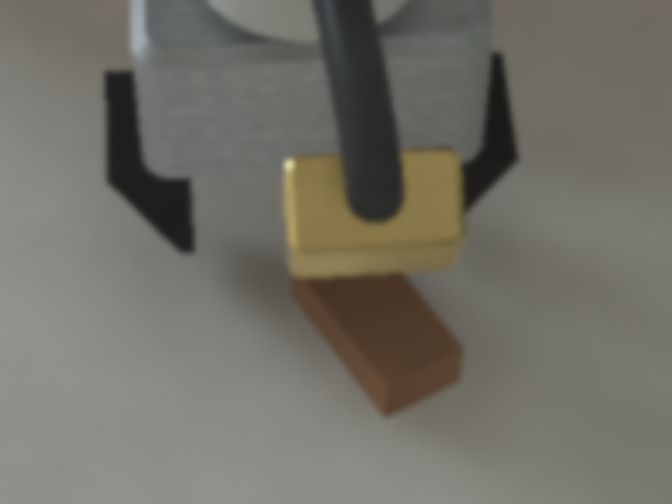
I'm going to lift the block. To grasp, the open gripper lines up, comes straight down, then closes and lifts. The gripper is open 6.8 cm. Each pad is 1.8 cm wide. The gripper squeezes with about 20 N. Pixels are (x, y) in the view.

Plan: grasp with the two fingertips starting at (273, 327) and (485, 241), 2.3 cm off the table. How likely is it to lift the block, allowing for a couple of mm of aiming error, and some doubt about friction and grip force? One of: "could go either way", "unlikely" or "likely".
unlikely
